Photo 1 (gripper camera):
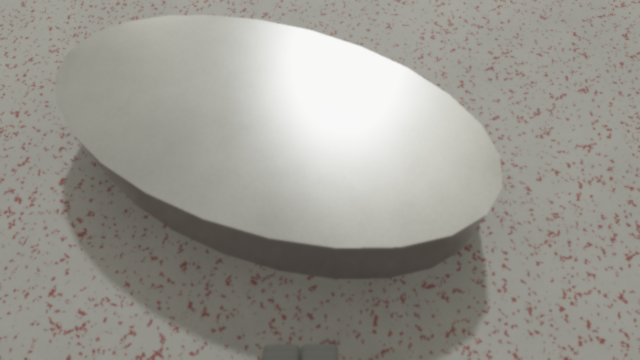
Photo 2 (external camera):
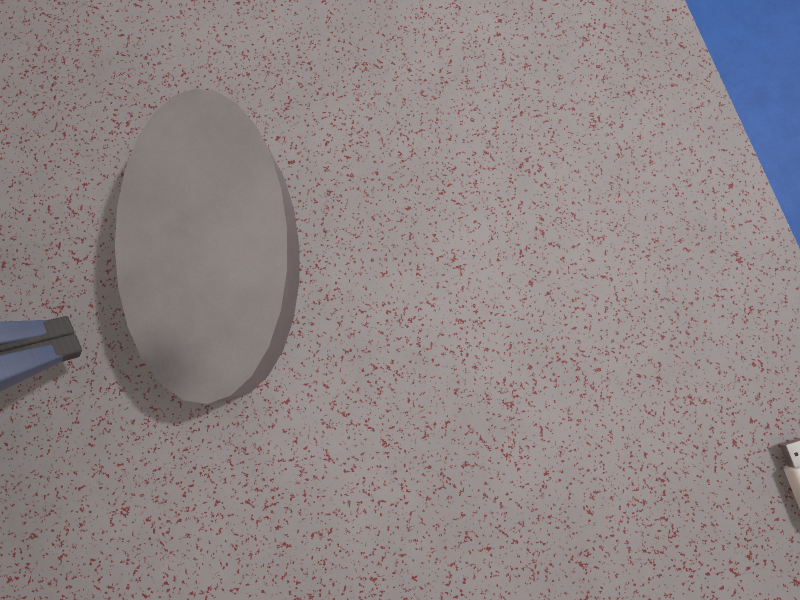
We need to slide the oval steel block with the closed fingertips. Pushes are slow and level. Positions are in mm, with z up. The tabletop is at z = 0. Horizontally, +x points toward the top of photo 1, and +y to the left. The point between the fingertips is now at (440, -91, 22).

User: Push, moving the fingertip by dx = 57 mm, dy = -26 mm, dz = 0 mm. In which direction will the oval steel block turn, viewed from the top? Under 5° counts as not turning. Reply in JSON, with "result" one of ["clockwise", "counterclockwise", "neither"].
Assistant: {"result": "counterclockwise"}
